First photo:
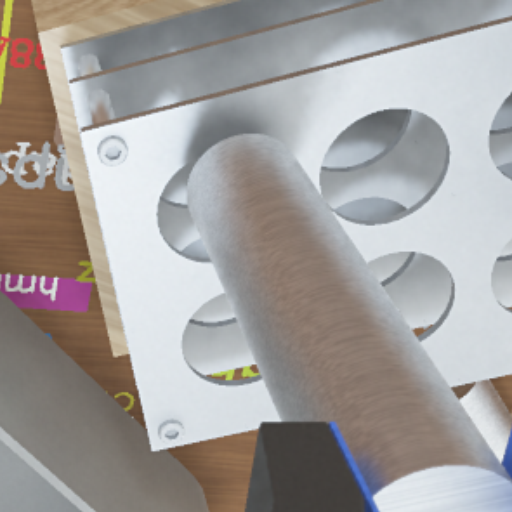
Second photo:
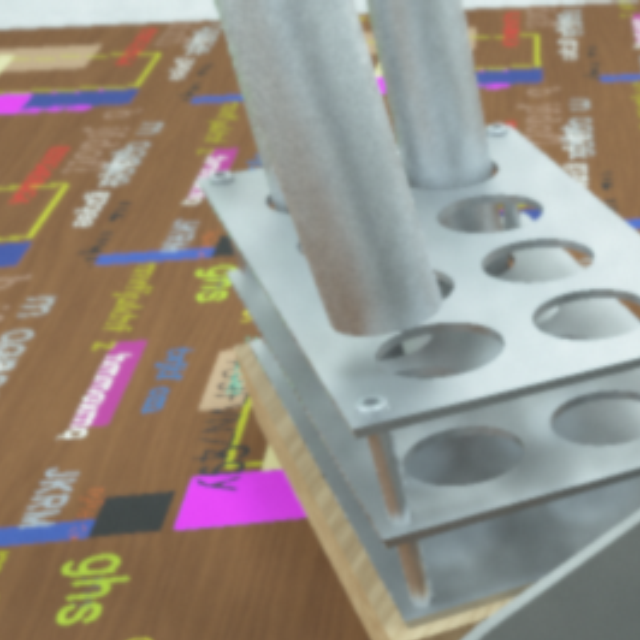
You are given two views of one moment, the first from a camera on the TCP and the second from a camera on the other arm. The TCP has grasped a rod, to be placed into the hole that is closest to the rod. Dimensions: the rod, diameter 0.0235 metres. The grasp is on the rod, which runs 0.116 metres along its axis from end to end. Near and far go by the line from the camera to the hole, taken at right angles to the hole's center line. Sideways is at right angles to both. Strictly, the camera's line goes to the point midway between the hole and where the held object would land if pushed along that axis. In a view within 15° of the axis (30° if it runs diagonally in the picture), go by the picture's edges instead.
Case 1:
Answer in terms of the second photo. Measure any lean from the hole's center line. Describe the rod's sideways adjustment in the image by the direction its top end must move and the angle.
Right, 4°

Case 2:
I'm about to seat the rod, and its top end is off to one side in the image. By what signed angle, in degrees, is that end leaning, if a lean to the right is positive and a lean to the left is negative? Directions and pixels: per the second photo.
-4°

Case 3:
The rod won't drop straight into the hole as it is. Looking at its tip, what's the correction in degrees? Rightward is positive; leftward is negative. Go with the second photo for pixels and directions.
-4°

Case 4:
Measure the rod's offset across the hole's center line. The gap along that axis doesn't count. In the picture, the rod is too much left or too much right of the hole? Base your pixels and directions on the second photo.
Too much left

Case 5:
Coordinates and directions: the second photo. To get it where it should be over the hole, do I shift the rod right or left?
right
